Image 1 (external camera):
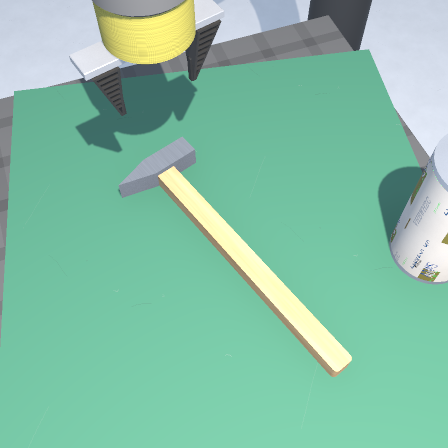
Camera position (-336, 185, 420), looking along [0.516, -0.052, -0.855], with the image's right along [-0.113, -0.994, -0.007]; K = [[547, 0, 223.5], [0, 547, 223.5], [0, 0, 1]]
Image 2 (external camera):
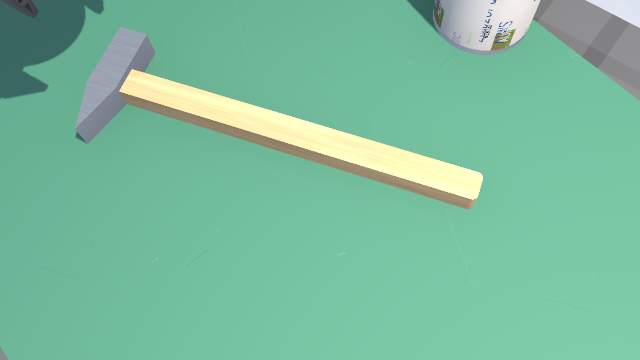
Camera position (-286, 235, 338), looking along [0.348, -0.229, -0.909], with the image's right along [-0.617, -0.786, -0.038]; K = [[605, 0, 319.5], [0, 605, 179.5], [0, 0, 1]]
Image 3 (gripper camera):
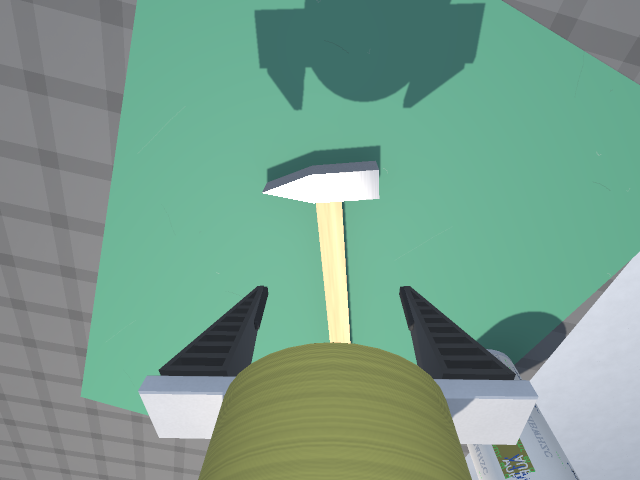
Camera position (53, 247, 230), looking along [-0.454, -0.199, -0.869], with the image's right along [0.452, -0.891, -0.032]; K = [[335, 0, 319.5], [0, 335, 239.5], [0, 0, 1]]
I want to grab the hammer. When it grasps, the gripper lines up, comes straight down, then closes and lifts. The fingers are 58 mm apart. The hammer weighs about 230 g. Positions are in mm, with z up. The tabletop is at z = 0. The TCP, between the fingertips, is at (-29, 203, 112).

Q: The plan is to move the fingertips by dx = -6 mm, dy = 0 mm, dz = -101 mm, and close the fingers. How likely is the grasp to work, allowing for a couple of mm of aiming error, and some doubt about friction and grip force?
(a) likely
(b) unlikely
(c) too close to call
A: a
